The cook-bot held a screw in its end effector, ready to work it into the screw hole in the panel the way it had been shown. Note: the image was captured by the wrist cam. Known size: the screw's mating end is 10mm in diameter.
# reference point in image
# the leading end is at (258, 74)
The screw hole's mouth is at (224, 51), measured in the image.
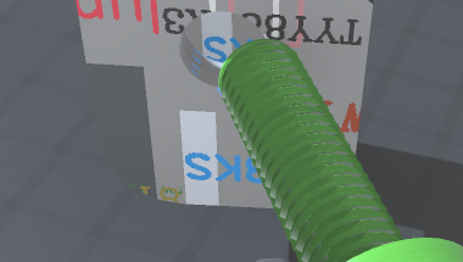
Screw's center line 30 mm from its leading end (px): (354, 257)
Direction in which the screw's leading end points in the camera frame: [-0.35, -0.73, 0.59]
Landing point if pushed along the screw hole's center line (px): (259, 60)
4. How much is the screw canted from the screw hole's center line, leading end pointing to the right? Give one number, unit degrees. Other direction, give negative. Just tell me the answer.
-21
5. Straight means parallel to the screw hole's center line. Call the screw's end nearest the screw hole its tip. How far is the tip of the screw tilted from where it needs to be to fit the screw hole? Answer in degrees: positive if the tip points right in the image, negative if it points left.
-21°
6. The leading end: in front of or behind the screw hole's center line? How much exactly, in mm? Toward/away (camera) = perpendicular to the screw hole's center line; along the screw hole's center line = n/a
Behind, 0.6 mm
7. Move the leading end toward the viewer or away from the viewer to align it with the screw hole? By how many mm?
Toward, 0.6 mm
